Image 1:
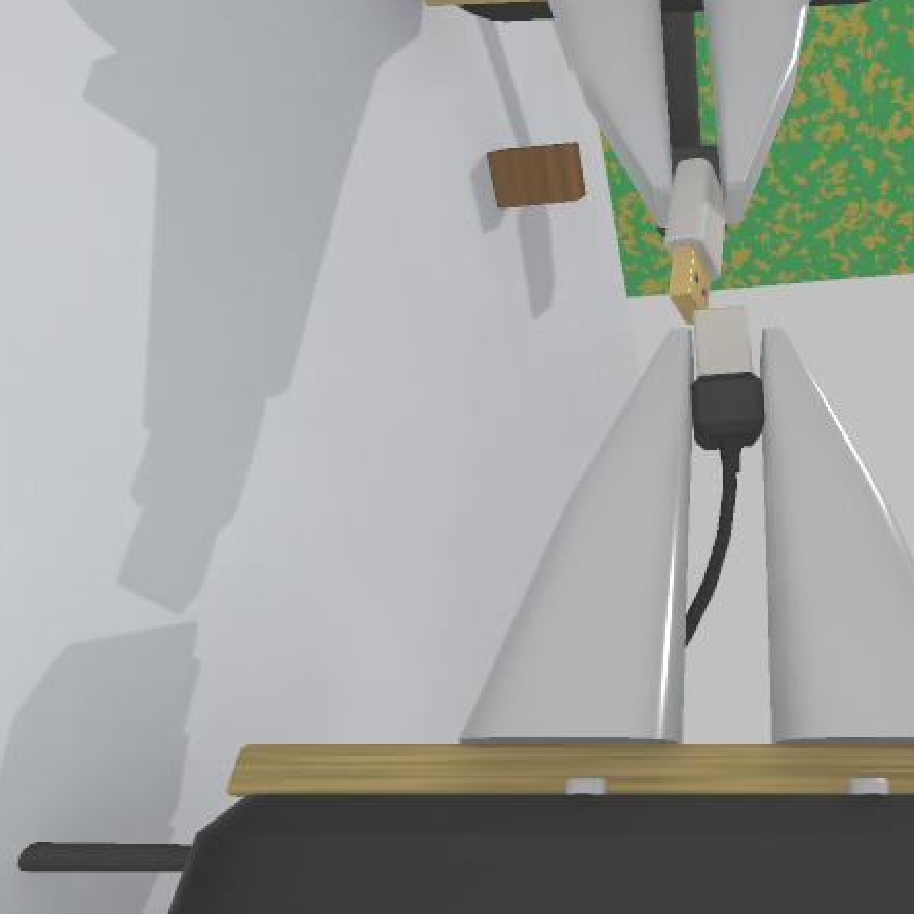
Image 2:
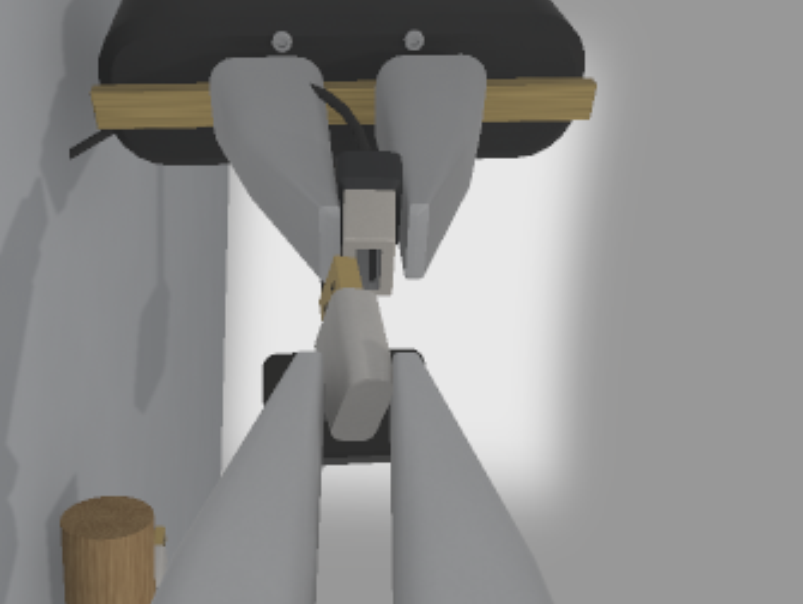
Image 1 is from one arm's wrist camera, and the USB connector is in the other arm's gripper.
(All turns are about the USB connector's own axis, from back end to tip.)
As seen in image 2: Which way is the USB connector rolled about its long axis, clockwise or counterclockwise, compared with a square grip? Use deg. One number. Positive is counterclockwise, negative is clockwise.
-16
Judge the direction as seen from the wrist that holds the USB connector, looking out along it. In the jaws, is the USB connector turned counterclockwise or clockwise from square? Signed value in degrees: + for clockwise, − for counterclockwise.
16
